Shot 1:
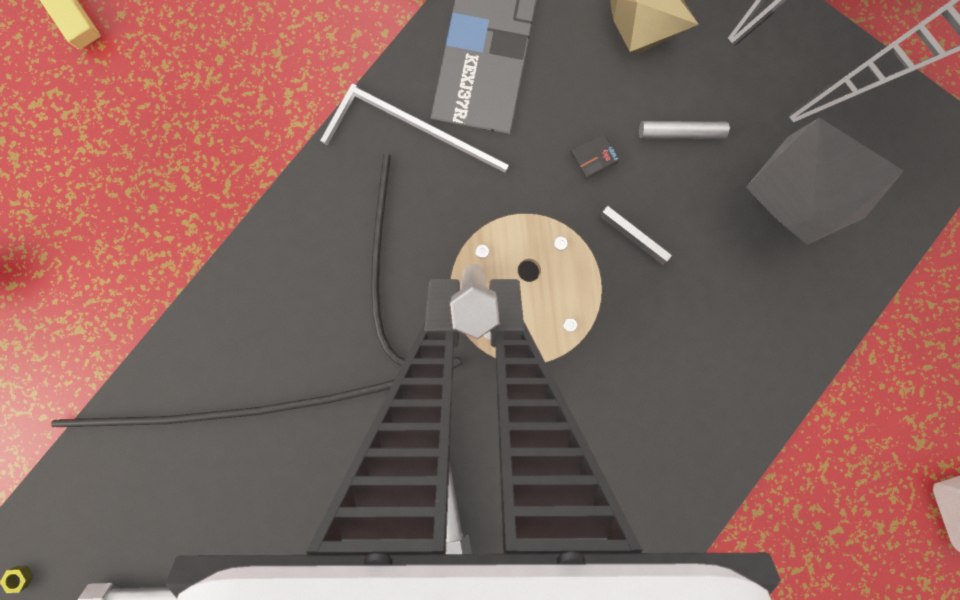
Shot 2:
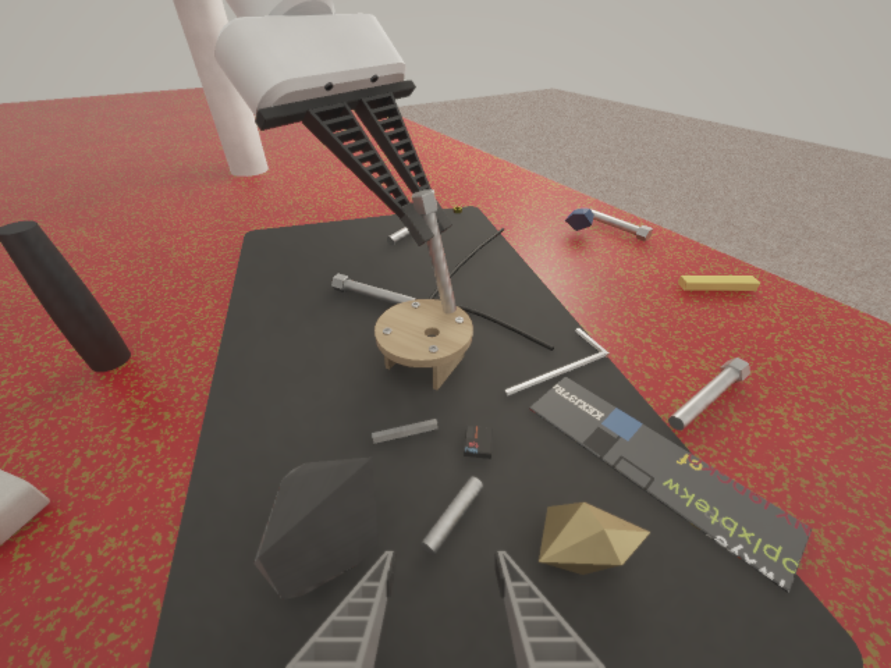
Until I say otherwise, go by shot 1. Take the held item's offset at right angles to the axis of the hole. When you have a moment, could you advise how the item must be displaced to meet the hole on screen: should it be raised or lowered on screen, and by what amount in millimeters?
Raised, 2 mm
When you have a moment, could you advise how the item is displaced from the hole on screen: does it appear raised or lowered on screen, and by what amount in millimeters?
Lowered, 2 mm
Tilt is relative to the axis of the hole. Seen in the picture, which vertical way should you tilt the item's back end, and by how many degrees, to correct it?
Up, 15°
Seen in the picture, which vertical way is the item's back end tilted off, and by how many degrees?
Down, 15°
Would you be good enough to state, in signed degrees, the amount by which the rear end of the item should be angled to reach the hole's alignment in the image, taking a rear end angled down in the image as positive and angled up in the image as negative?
-15°
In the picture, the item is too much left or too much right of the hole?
Too much left
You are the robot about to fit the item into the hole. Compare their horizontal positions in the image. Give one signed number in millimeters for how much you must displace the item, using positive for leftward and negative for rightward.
-23 mm
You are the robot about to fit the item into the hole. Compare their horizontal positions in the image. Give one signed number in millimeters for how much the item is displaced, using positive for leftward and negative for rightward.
+23 mm
